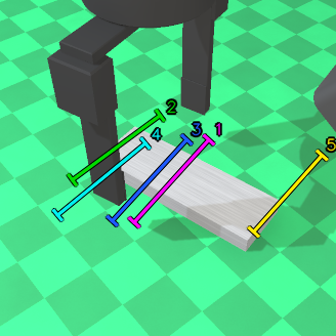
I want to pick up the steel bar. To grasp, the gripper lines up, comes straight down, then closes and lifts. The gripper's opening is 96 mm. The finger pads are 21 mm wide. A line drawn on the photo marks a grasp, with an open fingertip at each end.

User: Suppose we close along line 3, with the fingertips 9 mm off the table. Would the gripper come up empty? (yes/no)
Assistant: no
